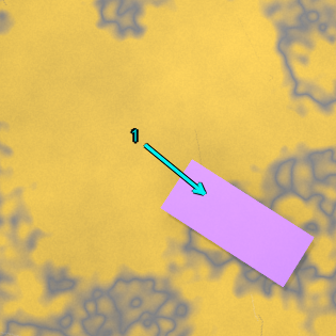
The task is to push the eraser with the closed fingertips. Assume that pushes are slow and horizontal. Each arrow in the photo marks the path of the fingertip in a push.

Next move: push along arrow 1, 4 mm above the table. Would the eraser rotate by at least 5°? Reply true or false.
false
